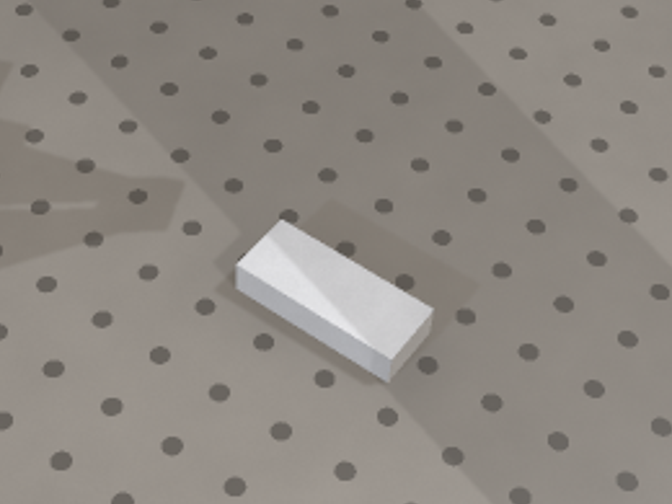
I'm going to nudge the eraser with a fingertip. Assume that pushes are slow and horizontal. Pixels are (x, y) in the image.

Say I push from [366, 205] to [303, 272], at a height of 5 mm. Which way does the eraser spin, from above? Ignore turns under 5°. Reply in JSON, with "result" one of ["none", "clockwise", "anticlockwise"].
{"result": "anticlockwise"}
